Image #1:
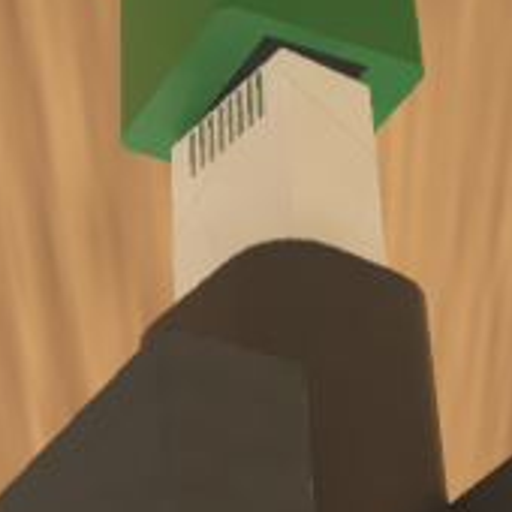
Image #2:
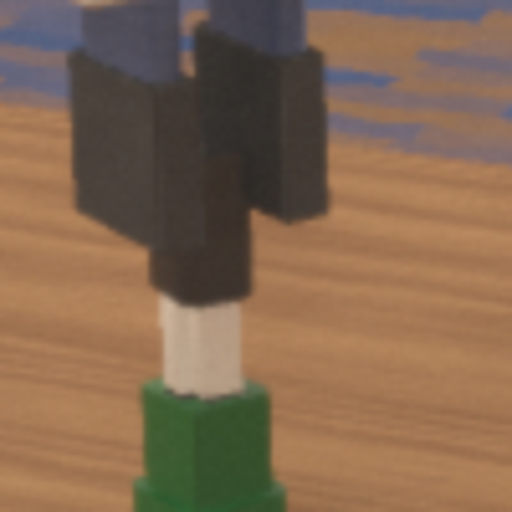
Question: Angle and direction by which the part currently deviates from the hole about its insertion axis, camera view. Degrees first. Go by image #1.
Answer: 8° clockwise

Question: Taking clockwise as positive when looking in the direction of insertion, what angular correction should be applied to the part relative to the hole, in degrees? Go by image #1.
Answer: -8°
